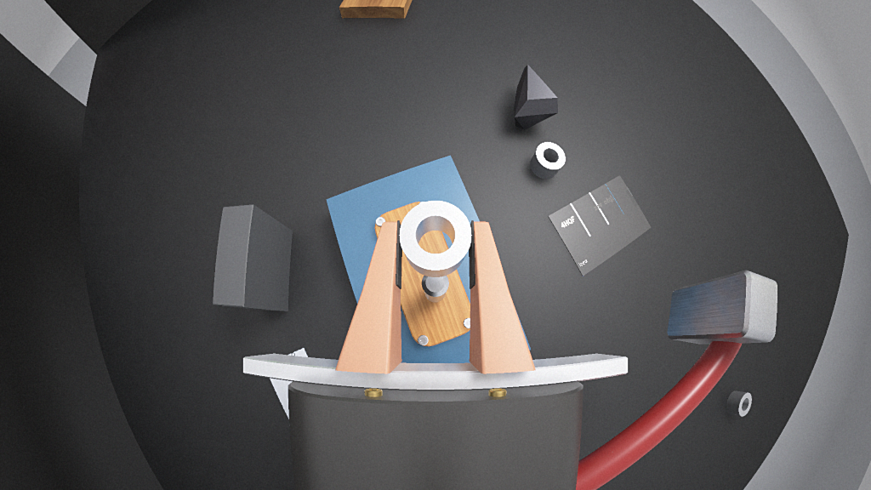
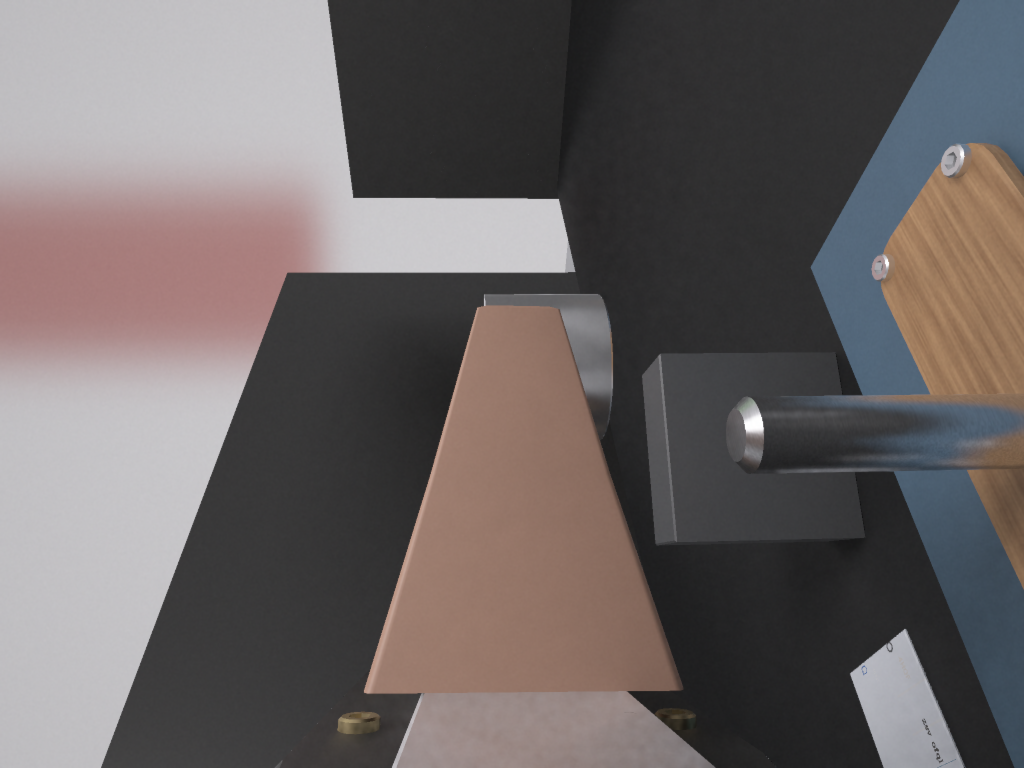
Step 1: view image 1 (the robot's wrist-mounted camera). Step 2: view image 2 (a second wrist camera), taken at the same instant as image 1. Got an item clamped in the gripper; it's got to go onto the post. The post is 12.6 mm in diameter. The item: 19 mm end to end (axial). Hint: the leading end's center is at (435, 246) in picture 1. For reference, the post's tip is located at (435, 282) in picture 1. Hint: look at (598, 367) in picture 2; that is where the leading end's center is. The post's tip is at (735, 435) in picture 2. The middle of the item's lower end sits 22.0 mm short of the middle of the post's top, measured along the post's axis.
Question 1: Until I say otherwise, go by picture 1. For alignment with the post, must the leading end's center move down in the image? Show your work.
Leading end at (435, 246), post at (435, 282)
Gap along the axis ≈ 22.0 mm
Pushed straight on, it lands at (435, 257)
Its miss has a component of 25.3 px up in the image
Scale that way ≈ 2.17 px/mm
Offset = 25.3 / 2.17 = 11.7 mm
So: Yes
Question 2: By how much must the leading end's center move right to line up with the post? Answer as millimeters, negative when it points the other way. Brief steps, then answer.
Leading end at (435, 246), post at (435, 282)
Gap along the axis ≈ 22.0 mm
Pushed straight on, it lands at (435, 257)
Its miss has a component of 0.2 px right
Scale that way ≈ 2.2 px/mm
Offset = 0.2 / 2.2 = 0.1 mm
So: -0.1
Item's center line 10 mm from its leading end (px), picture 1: (435, 240)
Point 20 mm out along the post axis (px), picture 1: (435, 276)
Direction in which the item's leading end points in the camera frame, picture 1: [0.00, 0.23, 0.97]
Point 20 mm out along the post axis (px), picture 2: (614, 437)
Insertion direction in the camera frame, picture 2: [1.00, -0.01, 0.06]
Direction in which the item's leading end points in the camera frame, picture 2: [1.00, -0.01, 0.06]
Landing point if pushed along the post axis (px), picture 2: (728, 366)
